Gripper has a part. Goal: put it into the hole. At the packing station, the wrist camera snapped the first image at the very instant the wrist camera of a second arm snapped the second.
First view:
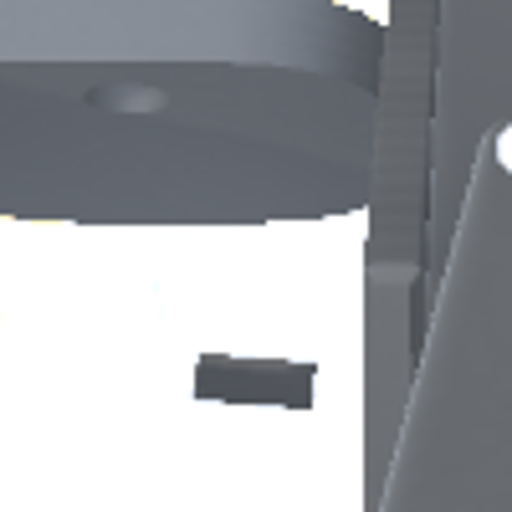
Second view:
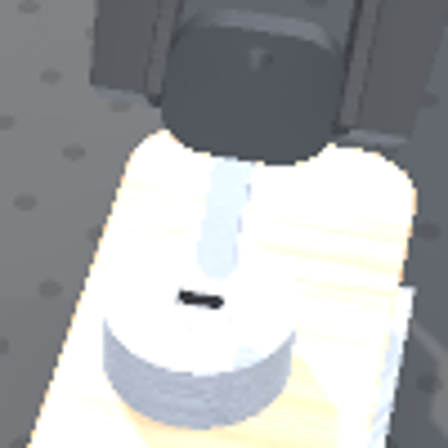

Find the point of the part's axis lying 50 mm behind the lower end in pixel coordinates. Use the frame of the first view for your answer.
(118, 29)
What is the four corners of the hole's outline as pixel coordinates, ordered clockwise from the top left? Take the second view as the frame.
(179, 289), (224, 297), (221, 310), (175, 302)
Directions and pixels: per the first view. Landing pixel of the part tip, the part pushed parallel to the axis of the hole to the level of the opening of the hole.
(219, 356)
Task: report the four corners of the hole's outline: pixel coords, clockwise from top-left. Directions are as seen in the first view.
(197, 351), (317, 362), (312, 410), (191, 400)
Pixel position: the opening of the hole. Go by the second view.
(200, 300)
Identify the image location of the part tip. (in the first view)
(217, 326)
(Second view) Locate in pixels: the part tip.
(215, 273)
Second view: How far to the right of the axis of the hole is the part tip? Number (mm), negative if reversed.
2
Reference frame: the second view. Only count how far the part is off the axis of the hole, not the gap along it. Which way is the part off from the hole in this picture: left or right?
right
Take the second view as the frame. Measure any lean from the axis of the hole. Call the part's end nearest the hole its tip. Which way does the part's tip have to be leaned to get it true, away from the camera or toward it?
Toward
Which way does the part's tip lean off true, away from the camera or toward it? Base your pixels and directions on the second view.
Away
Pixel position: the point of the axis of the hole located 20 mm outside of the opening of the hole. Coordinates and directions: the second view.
(207, 210)
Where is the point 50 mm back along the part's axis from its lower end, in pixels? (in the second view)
(264, 27)
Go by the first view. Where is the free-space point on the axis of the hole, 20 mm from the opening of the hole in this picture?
(253, 304)
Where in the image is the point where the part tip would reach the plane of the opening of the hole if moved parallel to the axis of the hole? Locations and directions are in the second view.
(212, 308)
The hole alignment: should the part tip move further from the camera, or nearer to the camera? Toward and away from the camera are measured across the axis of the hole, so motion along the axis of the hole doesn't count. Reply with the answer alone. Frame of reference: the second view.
Further
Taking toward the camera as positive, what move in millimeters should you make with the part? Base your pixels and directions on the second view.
-2 mm
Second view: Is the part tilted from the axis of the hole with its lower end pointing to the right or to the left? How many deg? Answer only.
Left, 4 degrees
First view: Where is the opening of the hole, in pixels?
(254, 381)
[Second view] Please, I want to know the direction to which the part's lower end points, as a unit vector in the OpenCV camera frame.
[0.00, 0.61, 0.79]
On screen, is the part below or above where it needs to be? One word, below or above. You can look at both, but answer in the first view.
above
